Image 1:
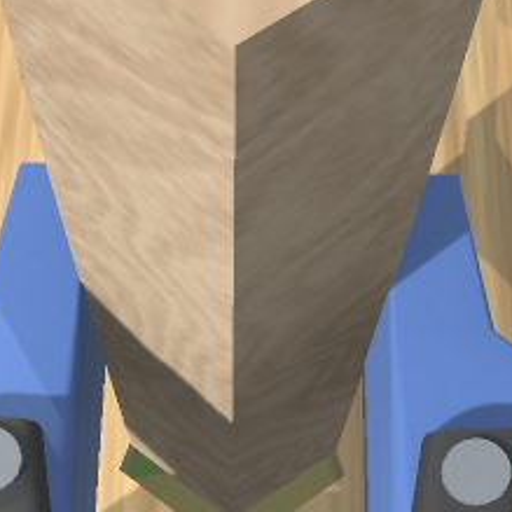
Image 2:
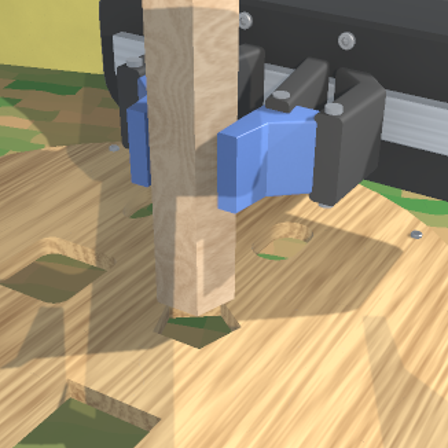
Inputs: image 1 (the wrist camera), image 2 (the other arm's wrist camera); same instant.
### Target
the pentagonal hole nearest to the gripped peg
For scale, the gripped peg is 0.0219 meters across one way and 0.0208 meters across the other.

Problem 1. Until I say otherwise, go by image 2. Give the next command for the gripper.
It's lined up and straight, so push it straight in.
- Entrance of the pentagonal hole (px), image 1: (232, 439)
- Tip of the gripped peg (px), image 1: (234, 417)
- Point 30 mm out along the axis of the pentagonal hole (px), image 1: (234, 371)
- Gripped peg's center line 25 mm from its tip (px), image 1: (235, 353)
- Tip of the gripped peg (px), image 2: (195, 292)
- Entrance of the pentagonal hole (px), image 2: (196, 320)
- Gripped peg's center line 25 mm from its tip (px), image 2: (194, 216)
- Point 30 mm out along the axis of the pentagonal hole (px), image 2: (194, 232)
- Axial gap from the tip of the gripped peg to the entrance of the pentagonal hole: 10.1 mm
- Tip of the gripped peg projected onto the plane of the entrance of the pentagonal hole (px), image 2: (196, 321)
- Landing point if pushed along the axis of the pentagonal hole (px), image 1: (233, 437)
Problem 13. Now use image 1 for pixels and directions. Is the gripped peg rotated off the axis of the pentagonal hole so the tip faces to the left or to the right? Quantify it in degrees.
0°
